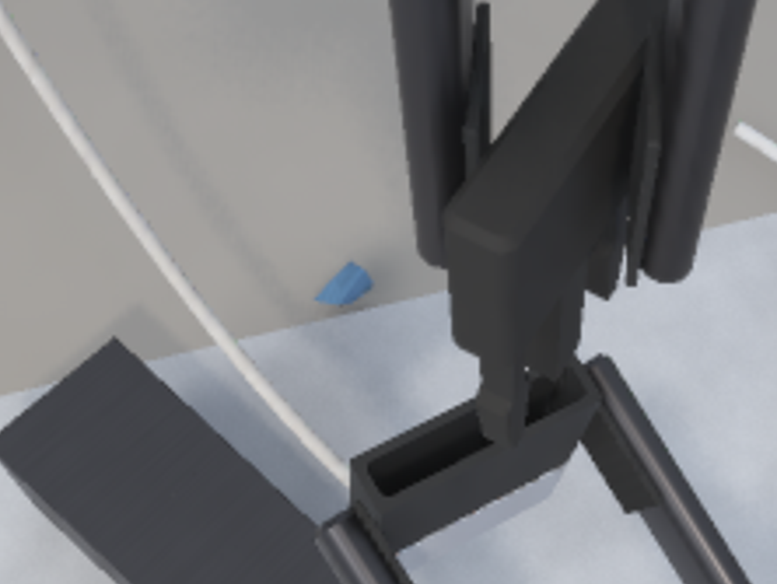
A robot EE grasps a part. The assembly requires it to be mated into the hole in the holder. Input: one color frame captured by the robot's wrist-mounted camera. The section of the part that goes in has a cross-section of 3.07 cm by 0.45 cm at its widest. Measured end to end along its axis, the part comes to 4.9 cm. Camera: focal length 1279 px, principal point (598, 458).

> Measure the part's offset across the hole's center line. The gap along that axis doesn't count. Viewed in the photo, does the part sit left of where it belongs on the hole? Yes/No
No
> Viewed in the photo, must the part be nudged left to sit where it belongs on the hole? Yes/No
Yes
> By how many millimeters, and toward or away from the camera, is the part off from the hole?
7 mm away from the camera.
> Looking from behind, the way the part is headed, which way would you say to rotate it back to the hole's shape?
Clockwise.
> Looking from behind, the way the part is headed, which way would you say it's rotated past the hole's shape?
Counterclockwise.
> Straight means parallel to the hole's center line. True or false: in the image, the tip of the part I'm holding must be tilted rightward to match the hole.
False
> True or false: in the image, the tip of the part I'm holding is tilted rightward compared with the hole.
True
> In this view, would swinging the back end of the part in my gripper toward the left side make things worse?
Yes
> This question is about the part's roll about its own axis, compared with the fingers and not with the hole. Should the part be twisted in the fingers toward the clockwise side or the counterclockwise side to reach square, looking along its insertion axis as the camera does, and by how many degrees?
the counterclockwise side, 26.1 degrees
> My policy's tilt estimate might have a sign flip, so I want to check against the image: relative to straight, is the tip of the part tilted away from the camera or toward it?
The tip is tilted toward the camera.
